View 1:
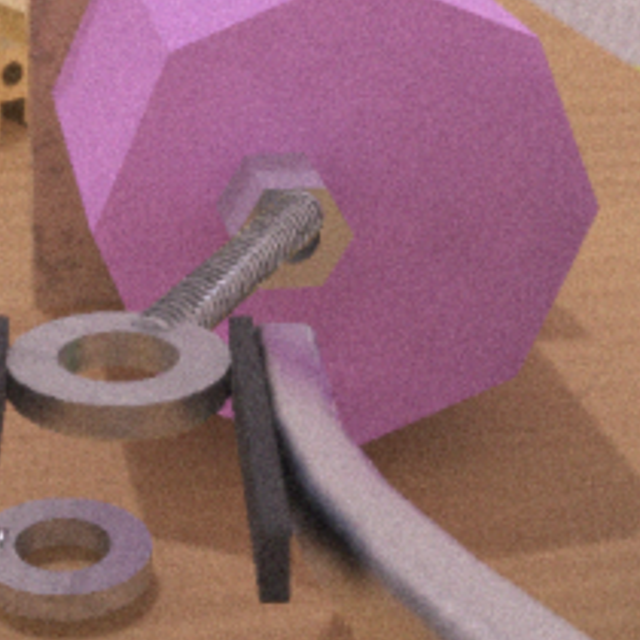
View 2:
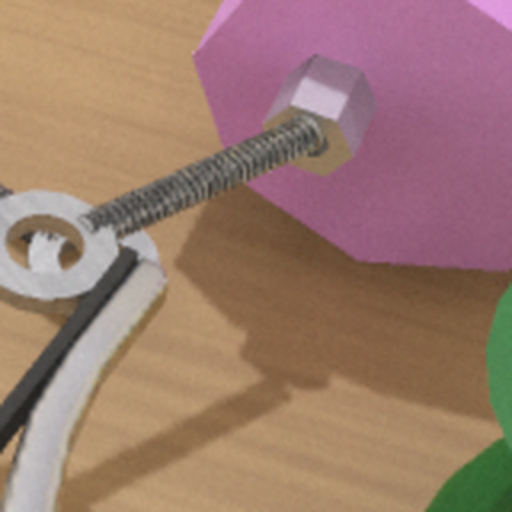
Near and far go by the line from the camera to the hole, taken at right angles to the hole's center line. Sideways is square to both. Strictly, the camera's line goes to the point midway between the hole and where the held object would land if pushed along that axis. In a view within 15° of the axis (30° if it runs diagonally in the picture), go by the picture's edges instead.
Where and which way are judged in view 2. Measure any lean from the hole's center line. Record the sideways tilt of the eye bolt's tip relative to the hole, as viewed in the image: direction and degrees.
Right, 33°
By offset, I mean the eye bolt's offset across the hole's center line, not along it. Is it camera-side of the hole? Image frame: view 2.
Yes.
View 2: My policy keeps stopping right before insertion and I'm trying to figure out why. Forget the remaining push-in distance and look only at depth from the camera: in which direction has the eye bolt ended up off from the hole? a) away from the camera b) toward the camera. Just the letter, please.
b
